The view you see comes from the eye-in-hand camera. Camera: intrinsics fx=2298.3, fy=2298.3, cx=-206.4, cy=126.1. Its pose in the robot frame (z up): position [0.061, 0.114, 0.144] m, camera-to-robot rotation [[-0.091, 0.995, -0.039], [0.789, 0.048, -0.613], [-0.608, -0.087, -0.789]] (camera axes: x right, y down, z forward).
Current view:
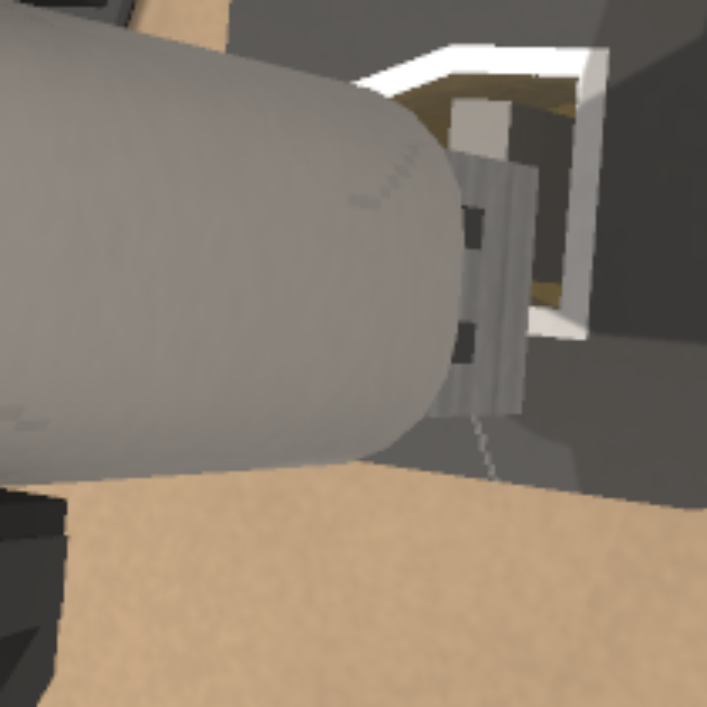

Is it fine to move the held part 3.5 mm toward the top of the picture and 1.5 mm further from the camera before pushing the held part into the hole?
Yes. It's already straight, so go ahead.
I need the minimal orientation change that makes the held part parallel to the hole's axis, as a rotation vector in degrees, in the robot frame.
[0, 0, 0]
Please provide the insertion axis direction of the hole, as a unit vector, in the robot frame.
[0.00, 0.00, -1.00]
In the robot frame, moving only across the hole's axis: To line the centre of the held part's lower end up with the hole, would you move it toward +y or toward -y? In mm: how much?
-y, 1.3 mm
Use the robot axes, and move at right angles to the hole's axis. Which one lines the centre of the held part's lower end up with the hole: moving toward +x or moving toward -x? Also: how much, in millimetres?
-x, 3.6 mm
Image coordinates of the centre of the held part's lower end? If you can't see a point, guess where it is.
[425, 281]
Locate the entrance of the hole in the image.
[466, 185]
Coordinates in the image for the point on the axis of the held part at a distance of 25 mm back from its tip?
[32, 247]
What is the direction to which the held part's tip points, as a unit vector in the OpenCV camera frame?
[0.61, 0.09, 0.79]
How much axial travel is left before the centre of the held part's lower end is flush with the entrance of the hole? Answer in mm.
6.3 mm
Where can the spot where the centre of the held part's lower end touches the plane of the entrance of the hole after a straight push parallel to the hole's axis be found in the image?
[495, 287]
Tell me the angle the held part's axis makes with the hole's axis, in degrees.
0°
